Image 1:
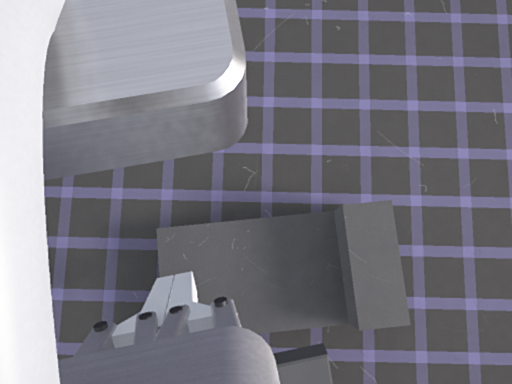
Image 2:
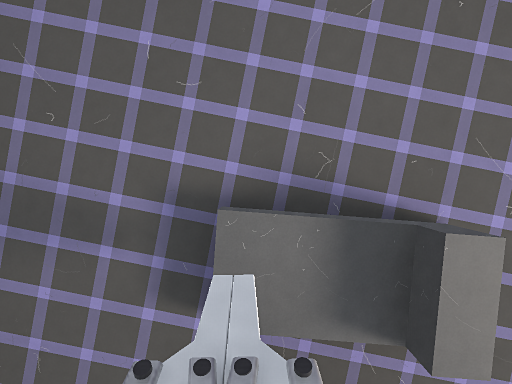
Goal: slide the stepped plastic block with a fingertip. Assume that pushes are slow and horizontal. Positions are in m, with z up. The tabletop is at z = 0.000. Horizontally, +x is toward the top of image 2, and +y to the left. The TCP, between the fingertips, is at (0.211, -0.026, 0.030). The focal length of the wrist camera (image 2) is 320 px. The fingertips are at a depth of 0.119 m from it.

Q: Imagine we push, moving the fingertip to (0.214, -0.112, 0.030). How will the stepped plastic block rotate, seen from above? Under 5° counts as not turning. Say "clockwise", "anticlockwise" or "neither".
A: neither

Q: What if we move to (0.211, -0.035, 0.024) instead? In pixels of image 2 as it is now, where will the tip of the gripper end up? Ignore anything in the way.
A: (258, 281)

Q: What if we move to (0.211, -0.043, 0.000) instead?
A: (275, 264)

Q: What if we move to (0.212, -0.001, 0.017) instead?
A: (176, 273)

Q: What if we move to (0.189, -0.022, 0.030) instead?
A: (223, 344)

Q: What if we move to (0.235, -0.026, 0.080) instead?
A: (215, 253)

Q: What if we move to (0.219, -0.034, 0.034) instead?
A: (256, 268)
